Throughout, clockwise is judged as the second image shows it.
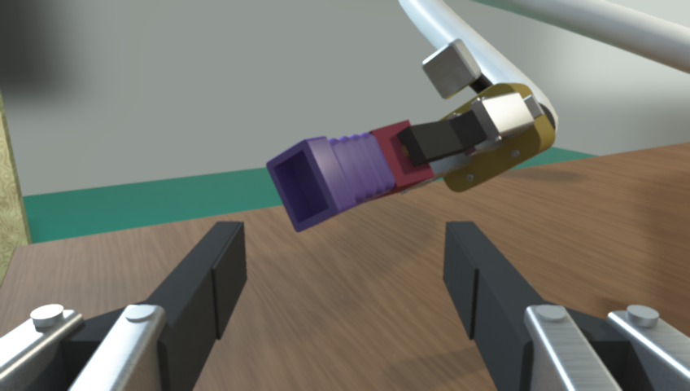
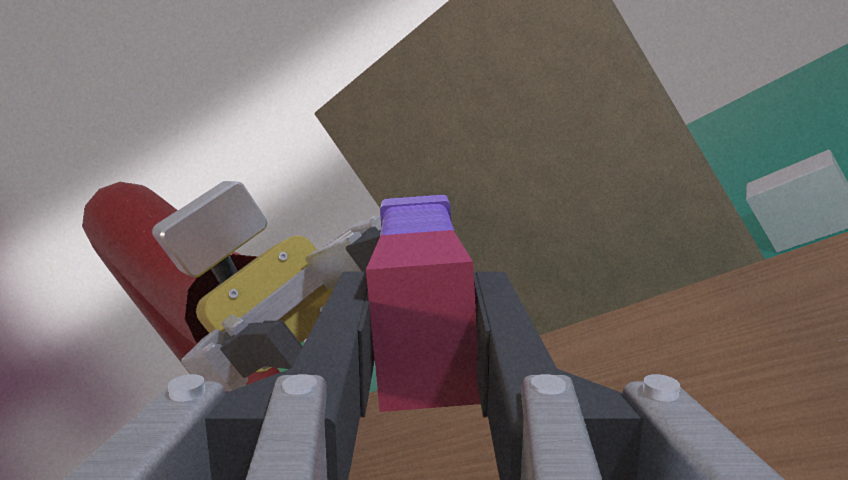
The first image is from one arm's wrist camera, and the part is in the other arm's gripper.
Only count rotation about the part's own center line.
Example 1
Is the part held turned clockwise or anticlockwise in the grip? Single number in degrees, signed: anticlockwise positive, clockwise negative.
4.0
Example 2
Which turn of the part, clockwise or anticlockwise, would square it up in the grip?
clockwise
